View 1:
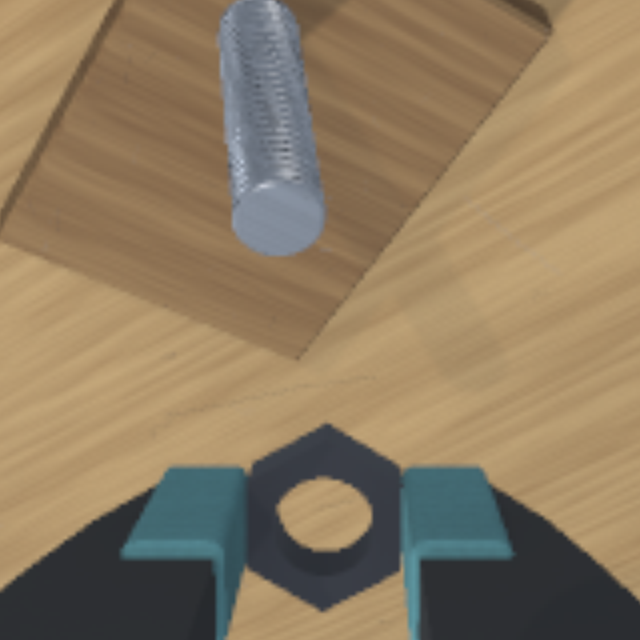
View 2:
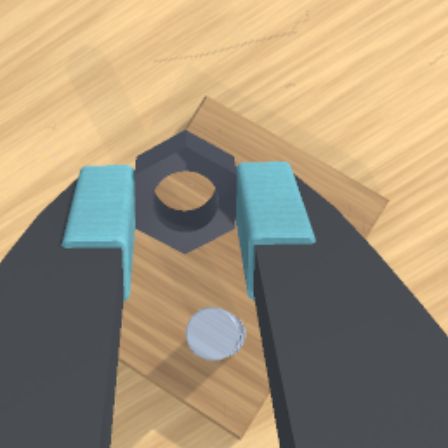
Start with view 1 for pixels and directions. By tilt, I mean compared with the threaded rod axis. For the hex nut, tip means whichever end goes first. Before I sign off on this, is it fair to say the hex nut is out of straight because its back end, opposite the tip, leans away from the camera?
No
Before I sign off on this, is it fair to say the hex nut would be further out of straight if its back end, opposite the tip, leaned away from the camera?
No
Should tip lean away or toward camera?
toward
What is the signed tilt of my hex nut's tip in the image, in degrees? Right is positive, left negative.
3°
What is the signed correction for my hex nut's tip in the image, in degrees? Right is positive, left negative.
-3°
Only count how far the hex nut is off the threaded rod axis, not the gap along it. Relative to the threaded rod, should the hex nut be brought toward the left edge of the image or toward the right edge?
It should be brought toward the left edge.
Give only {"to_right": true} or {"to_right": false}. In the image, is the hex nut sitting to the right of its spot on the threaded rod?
{"to_right": true}
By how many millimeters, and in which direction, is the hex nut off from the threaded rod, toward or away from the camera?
25 mm away from the camera
